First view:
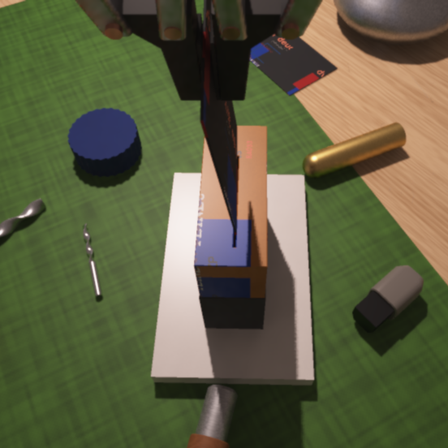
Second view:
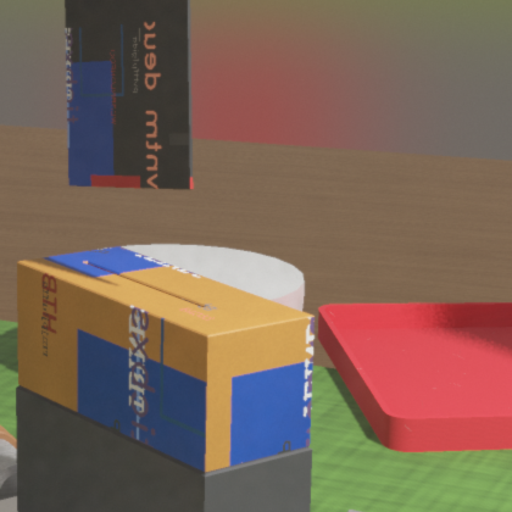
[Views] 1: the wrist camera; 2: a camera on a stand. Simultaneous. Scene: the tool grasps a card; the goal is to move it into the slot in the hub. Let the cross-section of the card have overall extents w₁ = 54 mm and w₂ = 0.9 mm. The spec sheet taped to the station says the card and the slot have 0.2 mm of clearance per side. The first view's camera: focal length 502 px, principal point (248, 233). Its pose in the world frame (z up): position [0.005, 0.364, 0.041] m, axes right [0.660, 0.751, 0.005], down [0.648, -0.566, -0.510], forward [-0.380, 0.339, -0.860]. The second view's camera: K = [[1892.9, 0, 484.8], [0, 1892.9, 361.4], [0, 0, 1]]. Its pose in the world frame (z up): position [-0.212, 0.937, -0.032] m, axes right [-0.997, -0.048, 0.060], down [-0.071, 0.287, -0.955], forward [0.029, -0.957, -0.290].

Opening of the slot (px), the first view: (236, 199)
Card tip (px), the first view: (236, 178)
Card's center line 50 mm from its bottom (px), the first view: (220, 113)
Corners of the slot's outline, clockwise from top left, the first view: (236, 157), (238, 157), (235, 244), (233, 244)
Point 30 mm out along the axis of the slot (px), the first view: (235, 160)
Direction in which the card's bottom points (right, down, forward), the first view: [0.09, 0.36, 0.93]
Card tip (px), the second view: (128, 187)
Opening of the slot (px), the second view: (143, 283)
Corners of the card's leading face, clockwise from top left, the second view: (71, 186), (74, 186), (189, 189), (186, 189)
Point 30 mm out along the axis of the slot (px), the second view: (144, 172)
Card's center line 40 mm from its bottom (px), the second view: (125, 34)
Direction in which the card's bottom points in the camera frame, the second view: [0.00, 0.99, 0.11]
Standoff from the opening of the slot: 24.8 mm
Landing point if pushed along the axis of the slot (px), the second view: (128, 278)
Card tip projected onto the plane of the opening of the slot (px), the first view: (237, 209)
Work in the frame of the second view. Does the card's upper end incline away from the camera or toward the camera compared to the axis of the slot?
Away
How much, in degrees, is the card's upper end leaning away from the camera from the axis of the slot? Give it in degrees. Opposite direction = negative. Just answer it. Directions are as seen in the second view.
11
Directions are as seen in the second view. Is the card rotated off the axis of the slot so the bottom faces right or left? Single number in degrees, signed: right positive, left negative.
1
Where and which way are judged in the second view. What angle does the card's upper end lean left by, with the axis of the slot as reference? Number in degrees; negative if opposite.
1
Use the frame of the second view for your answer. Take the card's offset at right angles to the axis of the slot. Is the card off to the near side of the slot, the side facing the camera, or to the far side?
far
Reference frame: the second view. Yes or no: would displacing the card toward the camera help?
Yes
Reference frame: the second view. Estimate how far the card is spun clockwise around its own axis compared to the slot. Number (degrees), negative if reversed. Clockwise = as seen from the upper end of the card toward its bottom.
-1
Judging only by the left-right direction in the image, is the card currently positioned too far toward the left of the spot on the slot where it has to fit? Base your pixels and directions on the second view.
Yes
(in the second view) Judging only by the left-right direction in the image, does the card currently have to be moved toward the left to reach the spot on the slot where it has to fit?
No
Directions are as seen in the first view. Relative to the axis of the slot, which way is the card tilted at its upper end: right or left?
Left
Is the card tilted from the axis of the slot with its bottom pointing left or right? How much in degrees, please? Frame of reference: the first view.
Right, 5°
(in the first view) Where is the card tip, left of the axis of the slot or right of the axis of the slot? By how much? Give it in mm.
Right, 0.3 mm
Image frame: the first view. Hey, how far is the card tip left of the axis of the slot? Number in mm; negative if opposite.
-0.3
